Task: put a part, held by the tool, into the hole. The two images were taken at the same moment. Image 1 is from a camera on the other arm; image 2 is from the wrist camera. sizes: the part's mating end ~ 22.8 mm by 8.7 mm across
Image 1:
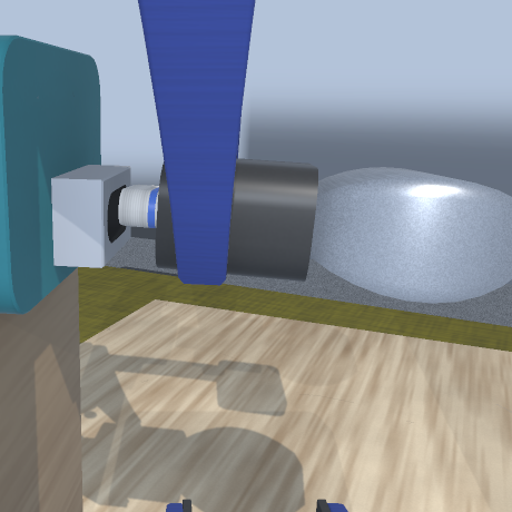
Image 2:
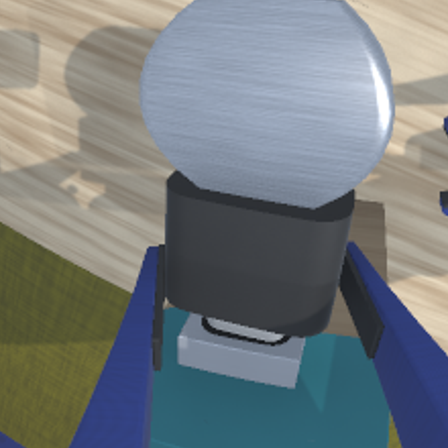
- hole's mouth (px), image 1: (118, 212)
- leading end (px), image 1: (127, 204)
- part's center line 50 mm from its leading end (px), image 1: (337, 220)
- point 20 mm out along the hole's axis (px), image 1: (199, 216)
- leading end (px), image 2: (245, 325)
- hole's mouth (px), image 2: (246, 326)
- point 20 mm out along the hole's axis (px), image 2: (252, 271)
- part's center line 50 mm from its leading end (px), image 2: (264, 159)
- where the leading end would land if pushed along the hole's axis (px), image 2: (245, 331)
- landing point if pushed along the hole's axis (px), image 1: (118, 203)
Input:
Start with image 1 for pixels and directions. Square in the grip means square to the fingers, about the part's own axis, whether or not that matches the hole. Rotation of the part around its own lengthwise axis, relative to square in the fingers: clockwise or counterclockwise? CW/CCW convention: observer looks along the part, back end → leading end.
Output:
clockwise
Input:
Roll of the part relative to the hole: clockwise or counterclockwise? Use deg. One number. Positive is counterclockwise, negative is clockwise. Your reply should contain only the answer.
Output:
-3
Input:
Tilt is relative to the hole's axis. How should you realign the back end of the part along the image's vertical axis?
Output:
Tilt it up
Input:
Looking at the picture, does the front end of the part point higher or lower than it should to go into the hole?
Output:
higher
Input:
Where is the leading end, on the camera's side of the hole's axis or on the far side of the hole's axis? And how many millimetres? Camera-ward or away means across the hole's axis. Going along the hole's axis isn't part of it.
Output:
camera's side, 0.5 mm
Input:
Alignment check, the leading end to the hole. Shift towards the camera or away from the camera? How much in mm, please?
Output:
away, 0.5 mm
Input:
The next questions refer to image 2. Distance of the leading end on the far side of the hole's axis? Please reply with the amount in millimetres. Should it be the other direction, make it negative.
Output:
-2.3
